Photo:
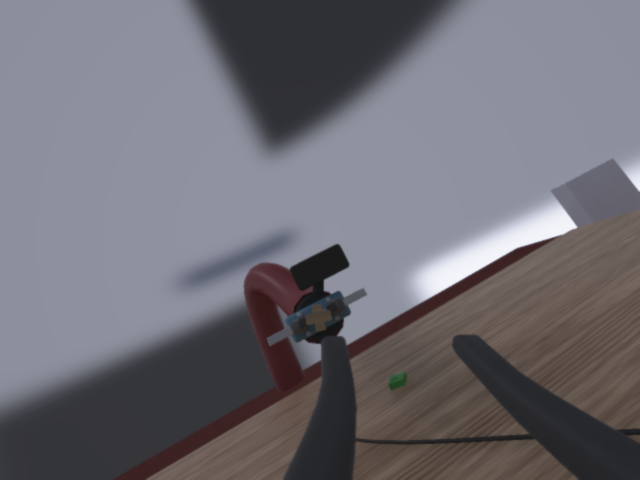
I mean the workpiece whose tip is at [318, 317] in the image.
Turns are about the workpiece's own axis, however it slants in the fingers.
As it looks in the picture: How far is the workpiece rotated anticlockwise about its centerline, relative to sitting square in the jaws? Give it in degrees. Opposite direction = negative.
-16
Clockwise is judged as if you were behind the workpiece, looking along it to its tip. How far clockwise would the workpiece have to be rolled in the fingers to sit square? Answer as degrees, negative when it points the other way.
+16
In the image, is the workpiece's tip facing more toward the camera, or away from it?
toward
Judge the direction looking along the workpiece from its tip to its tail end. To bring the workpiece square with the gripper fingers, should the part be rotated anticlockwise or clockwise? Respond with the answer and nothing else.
anticlockwise
